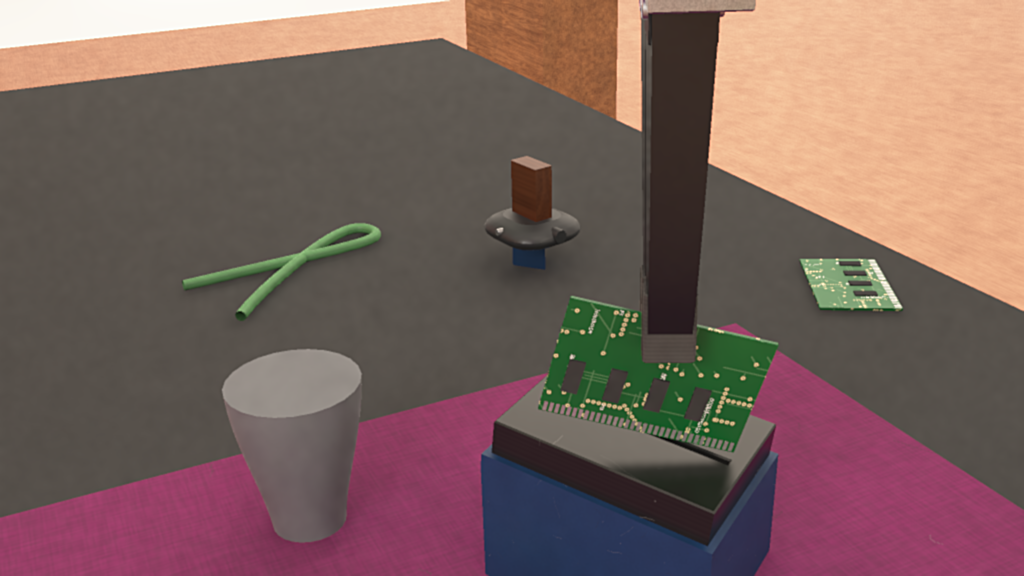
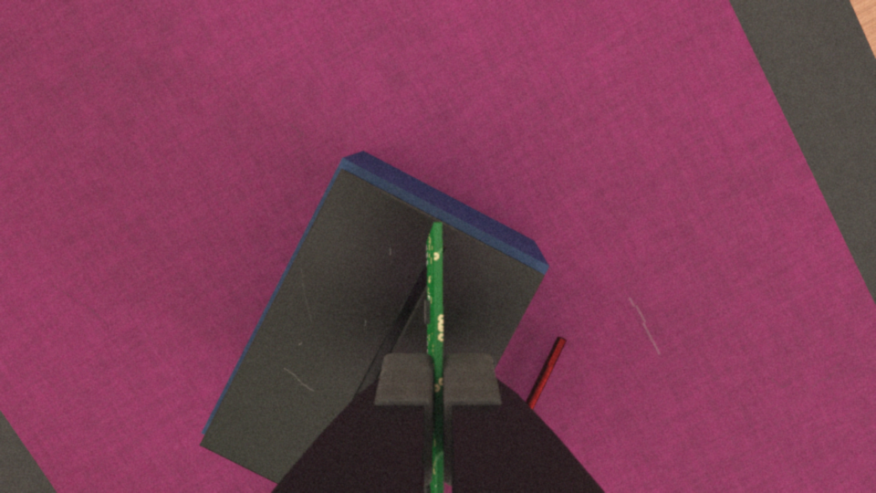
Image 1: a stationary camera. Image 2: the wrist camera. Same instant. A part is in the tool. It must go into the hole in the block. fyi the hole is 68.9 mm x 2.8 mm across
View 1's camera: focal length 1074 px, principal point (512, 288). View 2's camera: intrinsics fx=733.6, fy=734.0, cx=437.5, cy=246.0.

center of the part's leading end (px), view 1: (636, 430)
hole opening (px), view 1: (635, 425)
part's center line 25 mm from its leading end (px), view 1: (657, 370)
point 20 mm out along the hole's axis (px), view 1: (643, 377)
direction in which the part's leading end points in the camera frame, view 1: [-0.22, 0.84, 0.49]
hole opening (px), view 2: (379, 363)
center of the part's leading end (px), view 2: (430, 375)
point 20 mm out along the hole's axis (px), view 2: (374, 382)
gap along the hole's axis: 7 mm
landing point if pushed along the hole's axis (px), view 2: (430, 368)
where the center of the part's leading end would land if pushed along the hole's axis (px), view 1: (633, 448)
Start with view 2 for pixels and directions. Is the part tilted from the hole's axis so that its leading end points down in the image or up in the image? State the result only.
down
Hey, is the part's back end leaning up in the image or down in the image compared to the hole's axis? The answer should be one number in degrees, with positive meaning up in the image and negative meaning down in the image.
9
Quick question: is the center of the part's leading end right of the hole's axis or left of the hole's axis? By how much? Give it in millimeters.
right, 13 mm
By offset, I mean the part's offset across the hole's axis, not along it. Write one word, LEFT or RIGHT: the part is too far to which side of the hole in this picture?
RIGHT
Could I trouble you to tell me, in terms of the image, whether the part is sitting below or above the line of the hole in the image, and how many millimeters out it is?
Below, 1 mm
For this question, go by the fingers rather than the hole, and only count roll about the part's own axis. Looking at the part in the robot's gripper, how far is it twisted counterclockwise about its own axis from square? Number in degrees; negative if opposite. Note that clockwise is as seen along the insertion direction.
0
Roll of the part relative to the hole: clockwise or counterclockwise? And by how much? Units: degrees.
counterclockwise, 28 degrees
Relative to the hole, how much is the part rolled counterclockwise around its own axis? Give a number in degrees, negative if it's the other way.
28
